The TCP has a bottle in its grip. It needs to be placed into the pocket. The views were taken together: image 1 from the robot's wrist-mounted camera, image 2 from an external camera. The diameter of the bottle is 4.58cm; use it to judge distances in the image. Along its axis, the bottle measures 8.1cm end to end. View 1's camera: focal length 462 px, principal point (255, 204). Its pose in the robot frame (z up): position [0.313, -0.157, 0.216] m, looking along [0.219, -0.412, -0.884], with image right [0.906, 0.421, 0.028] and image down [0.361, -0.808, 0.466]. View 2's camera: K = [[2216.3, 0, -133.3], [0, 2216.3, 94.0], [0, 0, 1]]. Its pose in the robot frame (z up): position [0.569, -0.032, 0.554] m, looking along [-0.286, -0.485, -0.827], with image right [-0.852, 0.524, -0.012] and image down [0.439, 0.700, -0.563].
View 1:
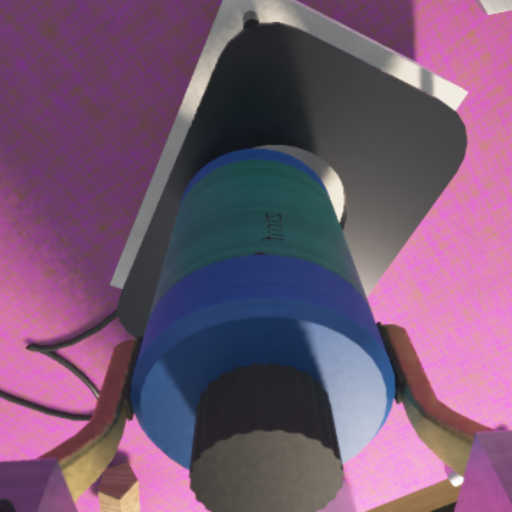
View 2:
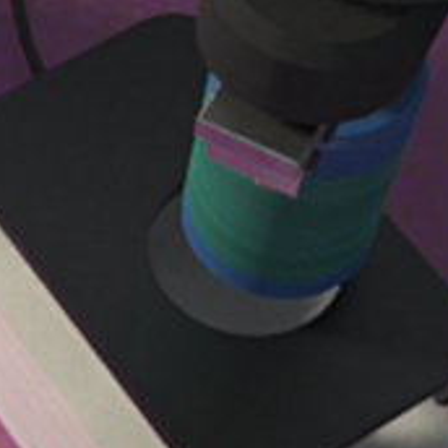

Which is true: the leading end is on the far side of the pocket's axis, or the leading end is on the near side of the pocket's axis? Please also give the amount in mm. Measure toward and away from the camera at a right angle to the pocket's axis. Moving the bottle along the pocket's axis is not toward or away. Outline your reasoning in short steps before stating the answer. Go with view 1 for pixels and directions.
View 1: leading end at (255, 217), pocket at (273, 214)
View 2: leading end at (275, 220), pocket at (246, 248)
Let g be the gap along the axis, d the offset away from view 1's camera, and s the offset to the right in view 1
s ≈ -5.6 mm
In view 1 it looks 0.1 mm out along the axis: 0.49 g + 0.87 d + 0.03 s = 0.1
In view 2 it looks 5.1 mm across the axis (right is positive): -0.98 d - 0.18 s = 5.1
Solving: g = 8.0 mm, d = -4.2 mm
Final answer: 4.2 mm to the near side
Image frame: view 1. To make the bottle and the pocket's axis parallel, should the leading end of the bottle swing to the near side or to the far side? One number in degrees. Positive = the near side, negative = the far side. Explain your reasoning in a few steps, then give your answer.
If it were straight, the bottle would be seen about 29° from end-on
It's seen about 29° from end-on
Its back end leans 29 - 29 = 0°
Final answer: 0
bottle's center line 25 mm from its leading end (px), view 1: (257, 264)
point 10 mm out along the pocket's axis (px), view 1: (275, 230)
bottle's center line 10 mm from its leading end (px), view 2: (282, 198)
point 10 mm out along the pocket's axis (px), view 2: (251, 227)
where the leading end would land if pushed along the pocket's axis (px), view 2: (271, 237)
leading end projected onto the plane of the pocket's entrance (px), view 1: (255, 204)
